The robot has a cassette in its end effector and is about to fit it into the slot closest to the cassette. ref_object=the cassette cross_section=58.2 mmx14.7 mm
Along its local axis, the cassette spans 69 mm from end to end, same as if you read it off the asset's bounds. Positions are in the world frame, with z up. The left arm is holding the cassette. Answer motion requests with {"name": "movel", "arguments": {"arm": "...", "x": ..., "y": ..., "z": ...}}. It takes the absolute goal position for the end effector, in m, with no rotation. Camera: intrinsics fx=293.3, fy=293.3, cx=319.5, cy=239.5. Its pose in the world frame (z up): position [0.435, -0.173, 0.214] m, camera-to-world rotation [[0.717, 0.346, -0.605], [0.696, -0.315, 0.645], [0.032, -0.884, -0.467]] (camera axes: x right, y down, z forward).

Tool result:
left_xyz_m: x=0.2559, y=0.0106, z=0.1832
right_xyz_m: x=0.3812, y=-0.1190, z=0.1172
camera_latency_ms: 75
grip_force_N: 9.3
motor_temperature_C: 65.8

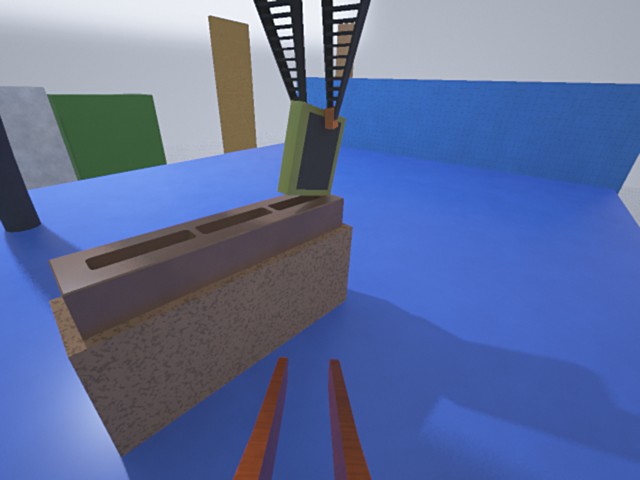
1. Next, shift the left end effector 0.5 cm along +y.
{"name": "movel", "arguments": {"arm": "left", "x": 0.2559, "y": 0.0156, "z": 0.1832}}
